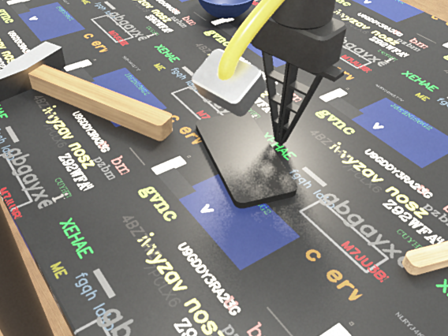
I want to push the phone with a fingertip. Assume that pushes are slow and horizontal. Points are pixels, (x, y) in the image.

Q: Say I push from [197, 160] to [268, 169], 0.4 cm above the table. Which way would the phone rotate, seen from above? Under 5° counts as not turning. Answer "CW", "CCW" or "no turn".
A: CCW

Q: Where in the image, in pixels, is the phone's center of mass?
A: [242, 155]
